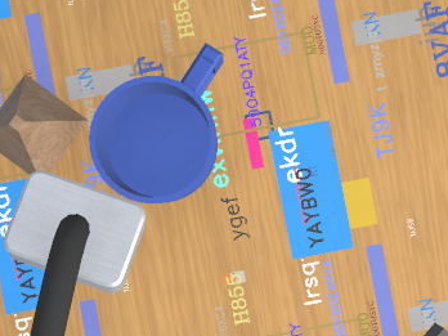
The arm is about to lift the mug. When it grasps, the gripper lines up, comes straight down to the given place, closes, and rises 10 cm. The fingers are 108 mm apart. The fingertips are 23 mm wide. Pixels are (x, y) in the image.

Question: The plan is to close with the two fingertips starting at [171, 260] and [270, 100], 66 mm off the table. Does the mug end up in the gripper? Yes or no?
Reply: No
